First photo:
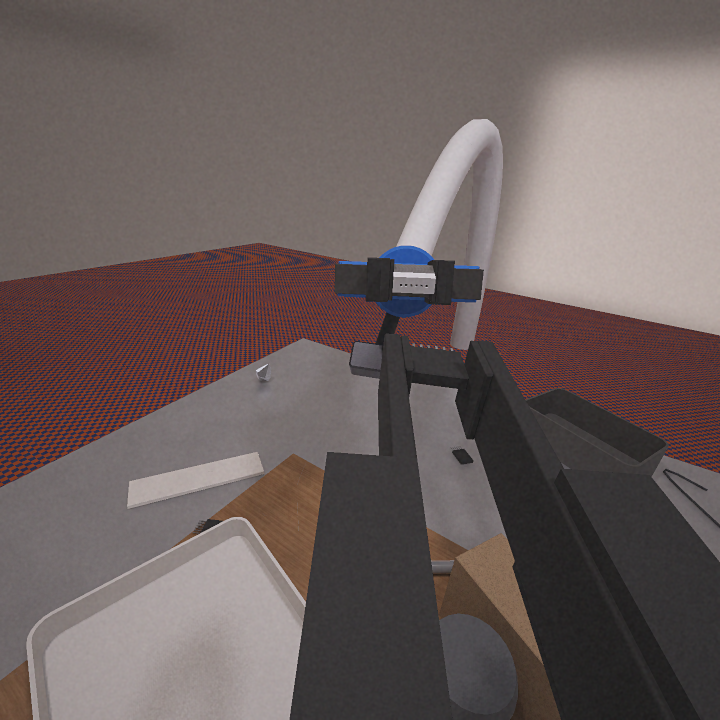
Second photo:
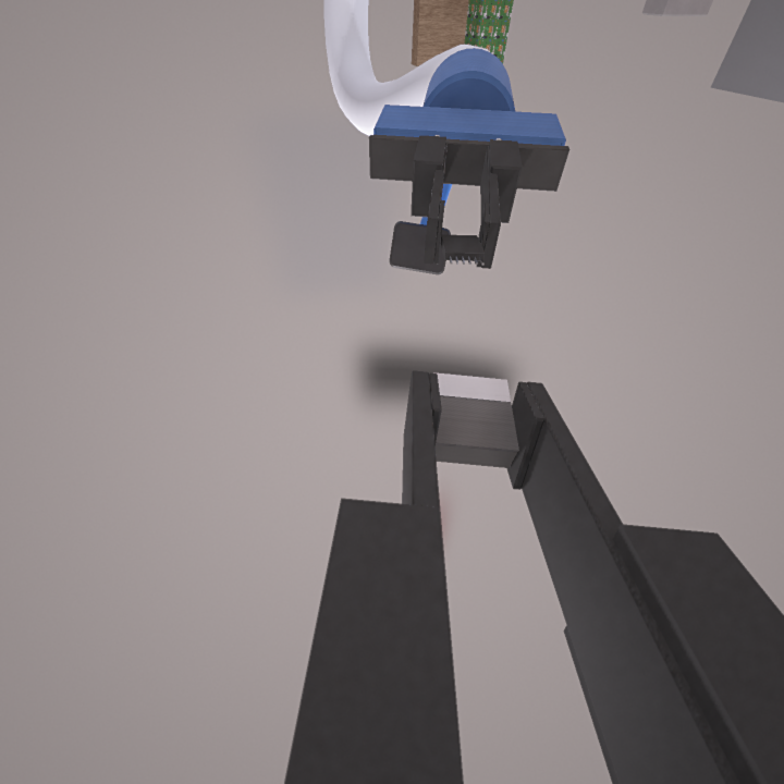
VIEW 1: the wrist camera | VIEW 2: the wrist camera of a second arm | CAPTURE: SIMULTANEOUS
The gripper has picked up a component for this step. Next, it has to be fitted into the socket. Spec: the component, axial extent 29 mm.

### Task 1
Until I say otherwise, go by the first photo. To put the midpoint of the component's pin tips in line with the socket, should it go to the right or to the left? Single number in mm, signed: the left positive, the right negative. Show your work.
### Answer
Leading end at (432, 346), socket at (413, 285)
Gap along the axis ≈ 68.0 mm
Pushed straight in, it lands at (422, 283)
Its miss has a component of 8.9 px to the right
Scale that way ≈ 2.04 px/mm
Offset = 8.9 / 2.04 = 4.4 mm
Final answer: +4.4
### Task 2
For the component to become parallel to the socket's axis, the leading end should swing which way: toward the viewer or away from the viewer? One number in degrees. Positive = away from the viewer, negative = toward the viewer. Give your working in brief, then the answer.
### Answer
If it were straight, the component would be seen about 28° from end-on
It's seen about 18° from end-on
Its back end leans 28 - 18 = 10° toward the viewer, so its leading end points away from the viewer
Final answer: -10
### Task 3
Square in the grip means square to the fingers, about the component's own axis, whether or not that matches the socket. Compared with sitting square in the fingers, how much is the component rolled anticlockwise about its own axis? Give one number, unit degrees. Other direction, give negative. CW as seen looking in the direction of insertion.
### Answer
-1
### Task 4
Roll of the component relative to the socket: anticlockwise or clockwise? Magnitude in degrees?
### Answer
3 deg clockwise
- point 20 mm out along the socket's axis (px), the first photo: (415, 299)
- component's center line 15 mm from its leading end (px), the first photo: (434, 361)
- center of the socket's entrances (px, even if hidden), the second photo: (467, 385)
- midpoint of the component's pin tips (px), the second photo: (467, 263)
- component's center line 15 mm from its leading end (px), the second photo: (462, 250)
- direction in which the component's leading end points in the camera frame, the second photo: [-0.01, 0.63, -0.78]
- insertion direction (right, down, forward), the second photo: [-0.06, 0.74, -0.66]
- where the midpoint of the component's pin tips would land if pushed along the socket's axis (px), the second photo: (480, 389)
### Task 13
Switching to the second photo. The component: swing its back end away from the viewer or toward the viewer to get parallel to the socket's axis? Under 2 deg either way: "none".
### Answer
toward
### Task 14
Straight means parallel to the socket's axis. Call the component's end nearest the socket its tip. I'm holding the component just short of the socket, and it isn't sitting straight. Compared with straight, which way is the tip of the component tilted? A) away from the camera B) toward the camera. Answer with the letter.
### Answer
B
